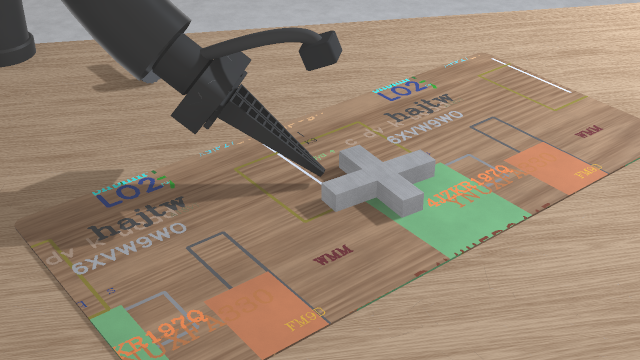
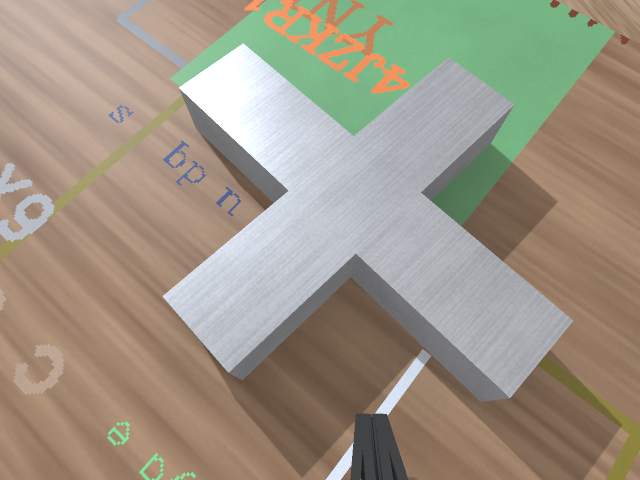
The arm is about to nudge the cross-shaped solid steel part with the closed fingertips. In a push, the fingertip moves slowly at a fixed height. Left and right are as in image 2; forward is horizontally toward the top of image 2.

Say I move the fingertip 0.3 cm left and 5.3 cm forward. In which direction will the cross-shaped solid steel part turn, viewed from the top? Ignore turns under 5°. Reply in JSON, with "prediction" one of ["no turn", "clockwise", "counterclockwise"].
{"prediction": "no turn"}

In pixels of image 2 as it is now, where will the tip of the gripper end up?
(353, 223)

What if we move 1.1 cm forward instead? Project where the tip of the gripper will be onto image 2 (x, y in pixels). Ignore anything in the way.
(368, 375)
